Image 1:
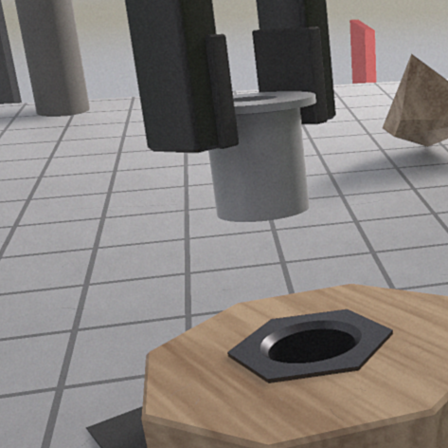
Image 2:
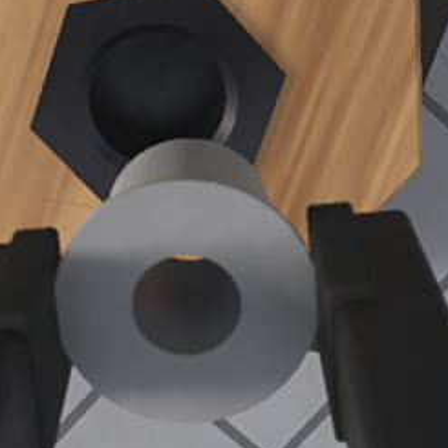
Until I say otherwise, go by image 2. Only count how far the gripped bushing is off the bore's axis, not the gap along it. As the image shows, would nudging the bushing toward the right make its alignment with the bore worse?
Yes
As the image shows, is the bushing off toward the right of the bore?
Yes
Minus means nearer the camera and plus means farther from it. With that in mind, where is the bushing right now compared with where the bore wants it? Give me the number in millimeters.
+7.0 mm
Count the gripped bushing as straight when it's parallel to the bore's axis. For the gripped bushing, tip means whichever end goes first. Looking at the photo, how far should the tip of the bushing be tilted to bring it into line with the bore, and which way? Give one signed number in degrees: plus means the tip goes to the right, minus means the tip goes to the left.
-2°
